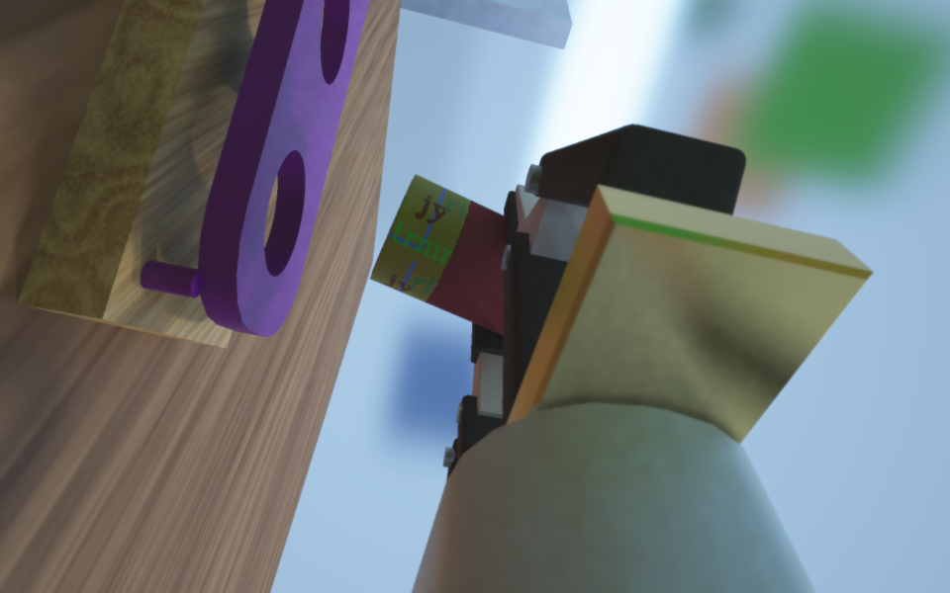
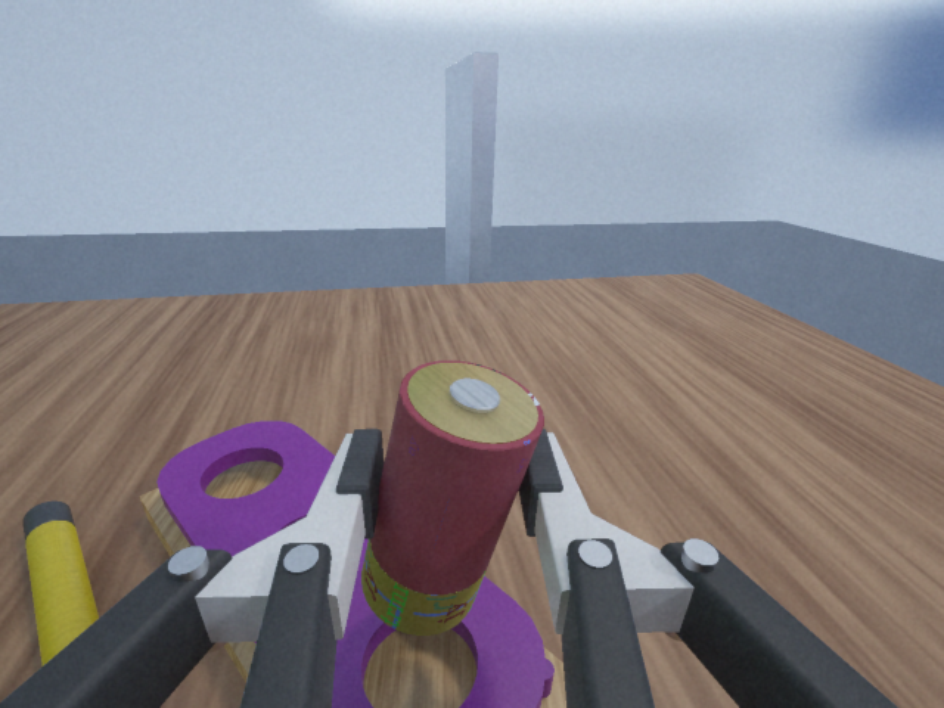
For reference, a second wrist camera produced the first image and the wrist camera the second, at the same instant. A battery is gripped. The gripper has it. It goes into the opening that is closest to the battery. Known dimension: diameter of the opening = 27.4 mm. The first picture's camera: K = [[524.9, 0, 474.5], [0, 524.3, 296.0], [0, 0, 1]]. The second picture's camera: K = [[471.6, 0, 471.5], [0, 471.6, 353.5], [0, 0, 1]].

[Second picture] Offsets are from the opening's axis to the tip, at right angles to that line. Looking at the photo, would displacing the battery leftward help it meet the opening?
Yes
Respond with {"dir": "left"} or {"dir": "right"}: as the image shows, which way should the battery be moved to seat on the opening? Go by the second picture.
{"dir": "left"}
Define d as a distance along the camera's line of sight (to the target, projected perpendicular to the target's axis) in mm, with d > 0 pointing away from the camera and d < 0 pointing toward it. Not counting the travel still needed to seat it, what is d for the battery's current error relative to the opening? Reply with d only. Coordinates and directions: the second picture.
5
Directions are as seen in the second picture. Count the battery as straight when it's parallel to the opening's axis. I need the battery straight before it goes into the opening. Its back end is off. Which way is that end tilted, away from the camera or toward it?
Toward the camera.
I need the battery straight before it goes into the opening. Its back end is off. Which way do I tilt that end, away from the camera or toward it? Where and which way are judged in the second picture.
Away from the camera.
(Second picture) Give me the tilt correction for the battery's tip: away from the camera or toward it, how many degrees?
Toward the camera, 4°
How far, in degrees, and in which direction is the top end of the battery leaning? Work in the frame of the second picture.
12° to the right
